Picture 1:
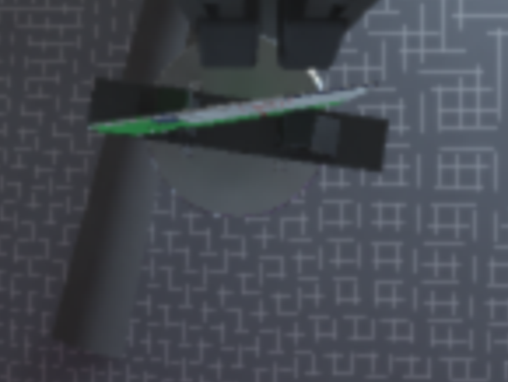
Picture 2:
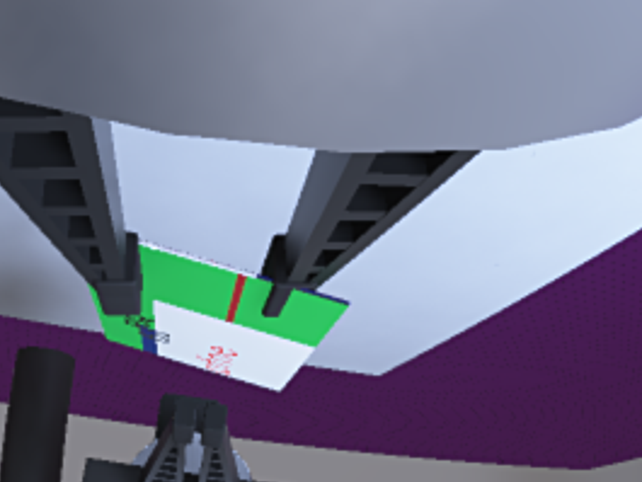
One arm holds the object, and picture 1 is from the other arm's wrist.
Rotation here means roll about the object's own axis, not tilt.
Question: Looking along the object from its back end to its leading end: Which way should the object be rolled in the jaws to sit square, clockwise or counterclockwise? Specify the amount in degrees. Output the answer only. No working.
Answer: Counterclockwise, 17°
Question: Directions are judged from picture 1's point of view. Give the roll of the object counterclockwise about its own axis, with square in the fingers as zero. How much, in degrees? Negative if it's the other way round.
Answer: 17
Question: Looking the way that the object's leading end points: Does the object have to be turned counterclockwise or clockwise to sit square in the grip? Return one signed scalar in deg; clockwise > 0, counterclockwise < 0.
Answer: -17
